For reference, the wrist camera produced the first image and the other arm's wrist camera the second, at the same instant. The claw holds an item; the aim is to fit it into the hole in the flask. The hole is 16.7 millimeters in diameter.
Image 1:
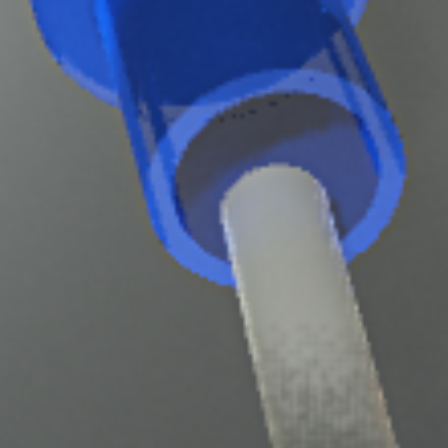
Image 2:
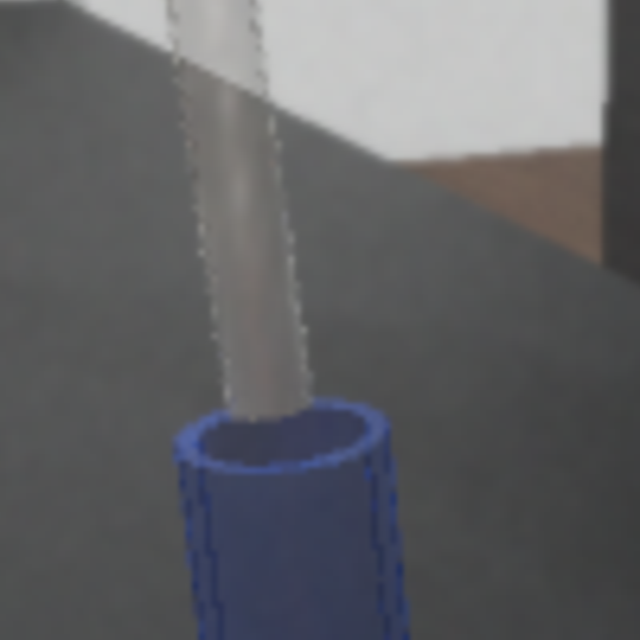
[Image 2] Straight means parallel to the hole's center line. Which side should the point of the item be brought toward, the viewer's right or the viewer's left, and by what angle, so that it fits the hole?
The viewer's left, 2°
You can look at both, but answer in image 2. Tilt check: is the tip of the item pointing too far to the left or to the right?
right
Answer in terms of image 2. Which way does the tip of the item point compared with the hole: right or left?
Right
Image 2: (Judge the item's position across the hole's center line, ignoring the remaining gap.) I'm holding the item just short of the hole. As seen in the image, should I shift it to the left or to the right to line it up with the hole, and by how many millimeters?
To the right, 0.9 mm
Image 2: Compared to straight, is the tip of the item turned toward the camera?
Yes
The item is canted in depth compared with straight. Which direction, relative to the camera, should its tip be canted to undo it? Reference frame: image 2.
Away from the camera
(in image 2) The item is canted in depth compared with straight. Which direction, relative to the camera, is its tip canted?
Toward the camera
